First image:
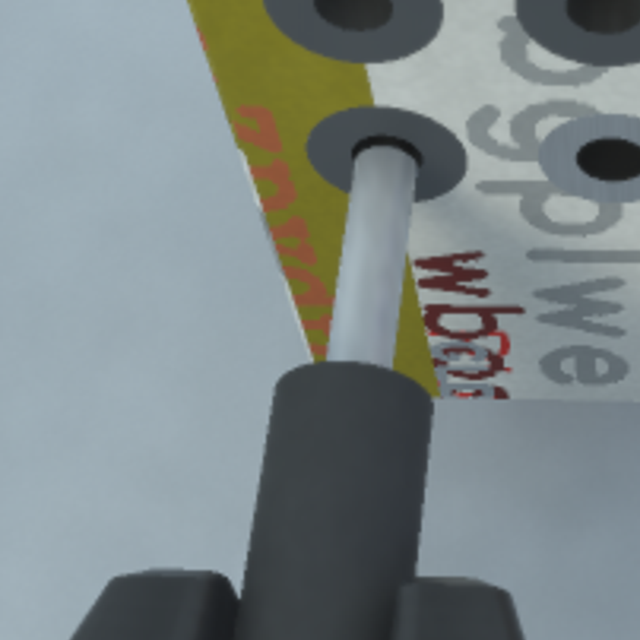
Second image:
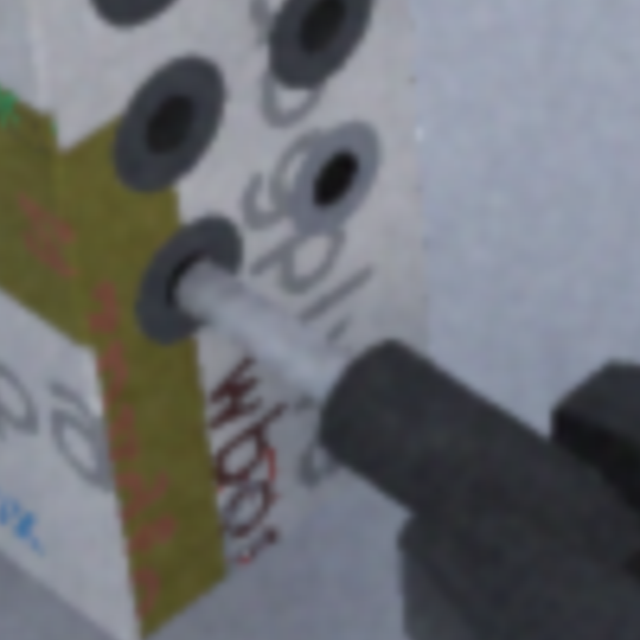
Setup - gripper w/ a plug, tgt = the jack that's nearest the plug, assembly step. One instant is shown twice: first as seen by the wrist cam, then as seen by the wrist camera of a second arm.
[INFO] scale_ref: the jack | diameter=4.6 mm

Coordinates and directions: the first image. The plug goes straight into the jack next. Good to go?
Yes. It's lined up and straight, so push it straight in.
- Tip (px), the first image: (387, 158)
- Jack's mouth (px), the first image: (387, 156)
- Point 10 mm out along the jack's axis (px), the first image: (369, 285)
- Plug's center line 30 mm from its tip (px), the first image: (328, 588)
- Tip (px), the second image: (191, 280)
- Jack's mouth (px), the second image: (189, 279)
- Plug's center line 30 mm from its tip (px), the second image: (491, 484)
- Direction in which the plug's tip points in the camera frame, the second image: [-0.72, -0.50, 0.47]
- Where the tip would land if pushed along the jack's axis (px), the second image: (189, 279)
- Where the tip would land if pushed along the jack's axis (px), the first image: (387, 156)
